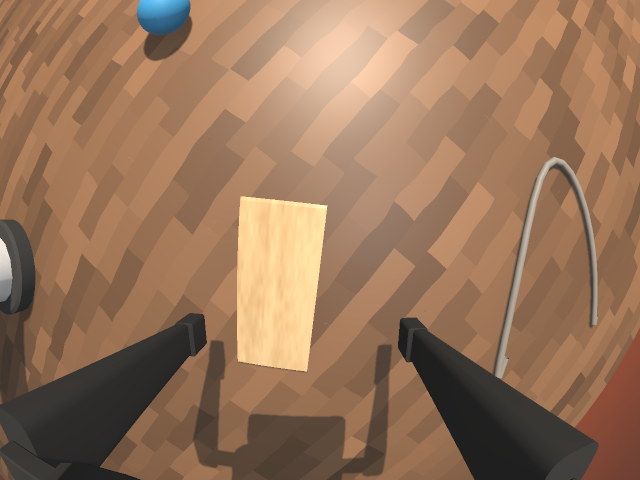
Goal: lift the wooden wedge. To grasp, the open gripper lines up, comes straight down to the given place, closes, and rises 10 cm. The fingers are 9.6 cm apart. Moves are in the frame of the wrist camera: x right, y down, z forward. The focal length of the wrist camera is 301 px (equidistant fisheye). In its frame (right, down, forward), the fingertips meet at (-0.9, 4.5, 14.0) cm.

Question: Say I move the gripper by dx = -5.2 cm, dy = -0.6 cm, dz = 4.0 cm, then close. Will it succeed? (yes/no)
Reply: no
